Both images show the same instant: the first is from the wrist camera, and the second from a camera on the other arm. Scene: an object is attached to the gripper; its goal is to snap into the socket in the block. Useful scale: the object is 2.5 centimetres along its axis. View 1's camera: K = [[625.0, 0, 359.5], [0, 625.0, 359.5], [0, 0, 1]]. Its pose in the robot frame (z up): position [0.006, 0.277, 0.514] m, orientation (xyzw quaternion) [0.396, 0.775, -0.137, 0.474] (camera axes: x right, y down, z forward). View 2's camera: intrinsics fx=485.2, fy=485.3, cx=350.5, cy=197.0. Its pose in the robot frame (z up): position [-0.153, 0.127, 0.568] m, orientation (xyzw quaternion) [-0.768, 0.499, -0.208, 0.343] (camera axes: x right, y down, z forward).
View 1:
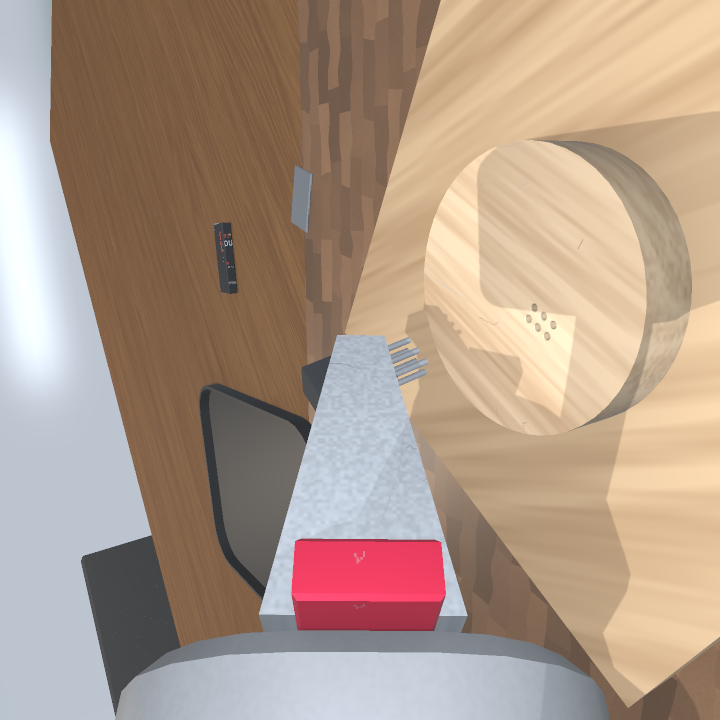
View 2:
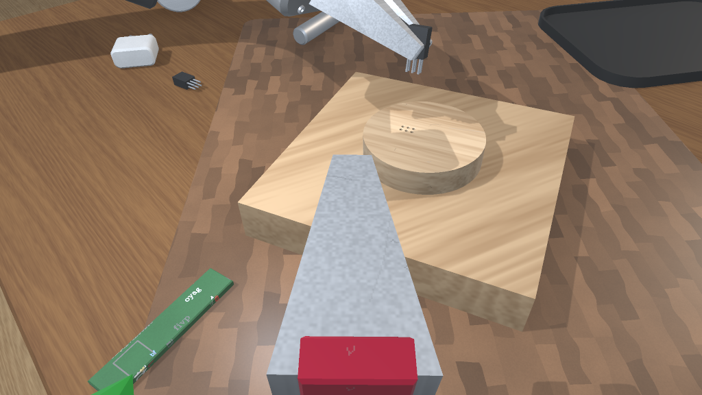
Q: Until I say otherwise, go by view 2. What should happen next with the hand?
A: Tilt the object's back end 4° left and 15° toward the camera, pivoting on its leading end. Move the object 1.0 mm left and 3.2 mm toward the camera. Then push it straight in.

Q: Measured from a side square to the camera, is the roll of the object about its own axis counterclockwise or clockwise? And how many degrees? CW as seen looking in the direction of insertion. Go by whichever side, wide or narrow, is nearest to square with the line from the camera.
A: Hard to tell from this view: probably between 22° clockwise and 8° counterclockwise. A closer look or another angle would help.

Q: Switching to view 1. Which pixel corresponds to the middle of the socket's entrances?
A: [540, 321]

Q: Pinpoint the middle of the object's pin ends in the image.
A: [417, 355]

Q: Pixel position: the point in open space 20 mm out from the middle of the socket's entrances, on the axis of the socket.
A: [479, 333]

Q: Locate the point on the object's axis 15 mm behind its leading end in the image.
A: [357, 380]

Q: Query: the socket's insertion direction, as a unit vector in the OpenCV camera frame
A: [0.84, -0.16, 0.51]

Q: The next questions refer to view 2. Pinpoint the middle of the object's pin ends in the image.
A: [413, 72]

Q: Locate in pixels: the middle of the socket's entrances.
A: [407, 129]

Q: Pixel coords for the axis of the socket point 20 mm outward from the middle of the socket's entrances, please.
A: [409, 100]

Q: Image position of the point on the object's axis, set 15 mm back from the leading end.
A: [417, 45]

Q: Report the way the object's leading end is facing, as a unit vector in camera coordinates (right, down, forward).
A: [-0.09, 0.87, 0.48]

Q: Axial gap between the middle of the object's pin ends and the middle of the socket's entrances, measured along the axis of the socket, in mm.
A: 36.8 mm

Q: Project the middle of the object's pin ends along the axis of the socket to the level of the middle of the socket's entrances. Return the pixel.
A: [409, 126]

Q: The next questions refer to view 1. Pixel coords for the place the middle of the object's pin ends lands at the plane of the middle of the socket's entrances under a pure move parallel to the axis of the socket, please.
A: [534, 332]
